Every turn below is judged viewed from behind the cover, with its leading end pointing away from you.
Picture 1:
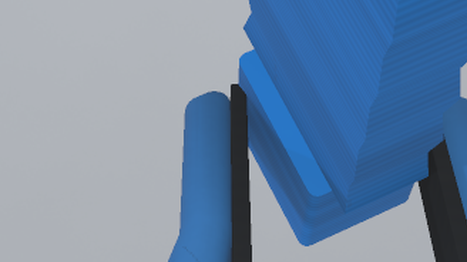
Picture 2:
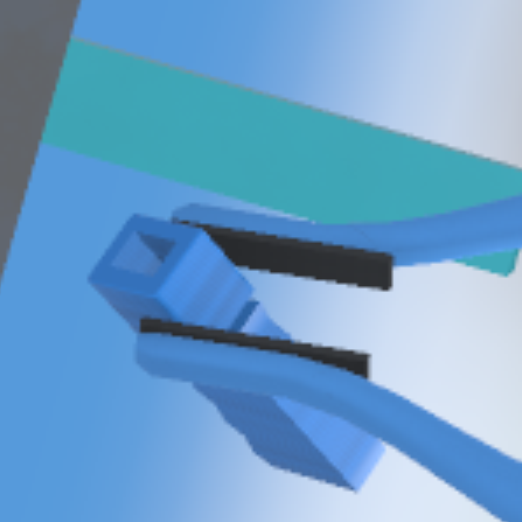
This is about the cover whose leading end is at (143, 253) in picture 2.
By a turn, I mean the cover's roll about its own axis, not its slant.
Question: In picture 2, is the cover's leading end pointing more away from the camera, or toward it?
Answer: toward

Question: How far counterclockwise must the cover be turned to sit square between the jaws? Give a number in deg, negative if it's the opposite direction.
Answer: -26

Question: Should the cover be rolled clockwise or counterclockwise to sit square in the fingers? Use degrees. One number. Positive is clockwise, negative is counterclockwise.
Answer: 26
